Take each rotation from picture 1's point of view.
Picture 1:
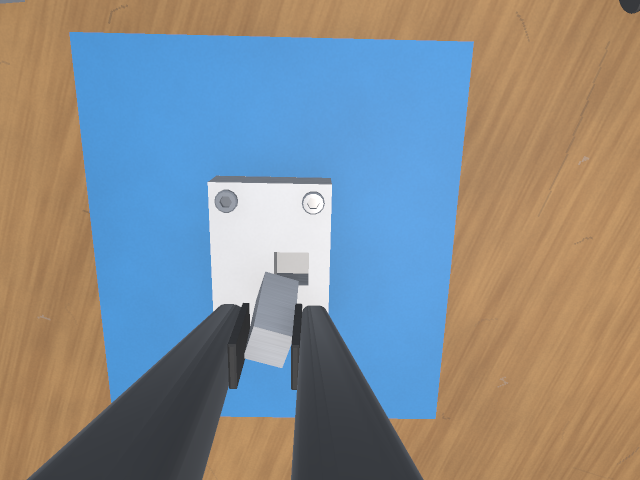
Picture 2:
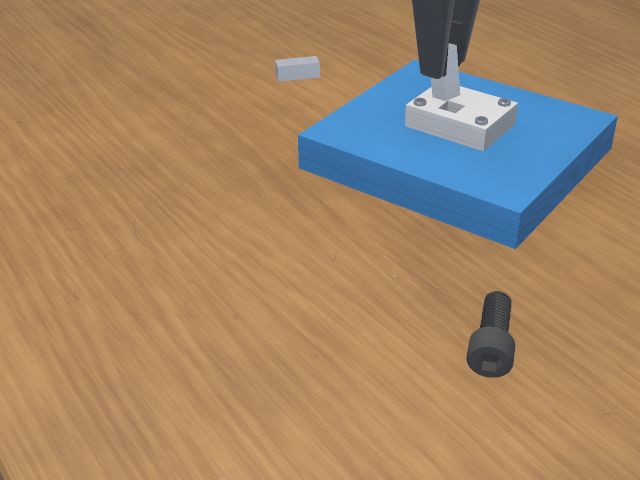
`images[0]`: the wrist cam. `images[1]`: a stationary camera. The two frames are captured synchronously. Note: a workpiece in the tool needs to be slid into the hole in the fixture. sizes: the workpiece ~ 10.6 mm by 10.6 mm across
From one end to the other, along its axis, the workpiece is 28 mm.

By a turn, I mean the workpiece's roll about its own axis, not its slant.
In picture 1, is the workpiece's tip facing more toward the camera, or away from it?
Away
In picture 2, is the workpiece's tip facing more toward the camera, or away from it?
Away
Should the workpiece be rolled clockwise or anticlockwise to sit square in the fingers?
Anticlockwise
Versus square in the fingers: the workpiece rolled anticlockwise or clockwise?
Clockwise
